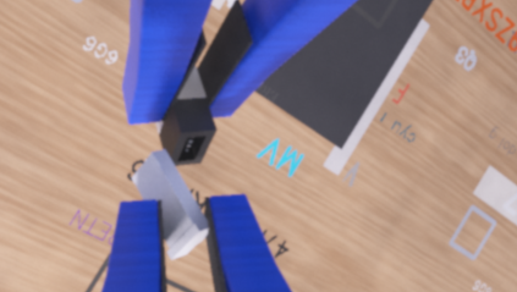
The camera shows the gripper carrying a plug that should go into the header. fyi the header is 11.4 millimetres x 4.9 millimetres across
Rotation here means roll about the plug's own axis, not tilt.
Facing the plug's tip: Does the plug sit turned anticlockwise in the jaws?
yes
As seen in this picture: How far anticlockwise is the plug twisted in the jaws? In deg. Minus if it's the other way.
-33
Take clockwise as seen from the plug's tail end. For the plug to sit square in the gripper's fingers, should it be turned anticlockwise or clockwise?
anticlockwise
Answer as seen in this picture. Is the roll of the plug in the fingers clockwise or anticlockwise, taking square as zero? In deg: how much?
clockwise, 33 degrees
